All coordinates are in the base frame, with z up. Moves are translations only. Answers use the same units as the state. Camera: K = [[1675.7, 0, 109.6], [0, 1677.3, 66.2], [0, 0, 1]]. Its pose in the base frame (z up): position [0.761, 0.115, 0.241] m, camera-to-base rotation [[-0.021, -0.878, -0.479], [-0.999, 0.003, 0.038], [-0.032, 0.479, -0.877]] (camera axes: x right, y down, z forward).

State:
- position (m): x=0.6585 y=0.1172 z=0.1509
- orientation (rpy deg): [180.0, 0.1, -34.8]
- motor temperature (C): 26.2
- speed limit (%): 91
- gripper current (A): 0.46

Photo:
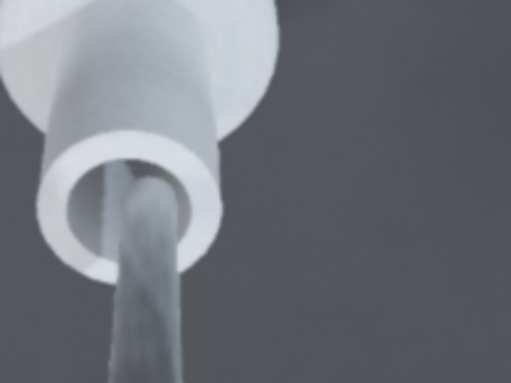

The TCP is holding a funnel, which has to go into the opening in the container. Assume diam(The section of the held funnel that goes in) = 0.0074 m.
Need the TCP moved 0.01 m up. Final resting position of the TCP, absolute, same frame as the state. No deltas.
x=0.6585 y=0.1172 z=0.1609

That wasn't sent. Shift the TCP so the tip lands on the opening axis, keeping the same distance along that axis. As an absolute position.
x=0.6566 y=0.1195 z=0.1509
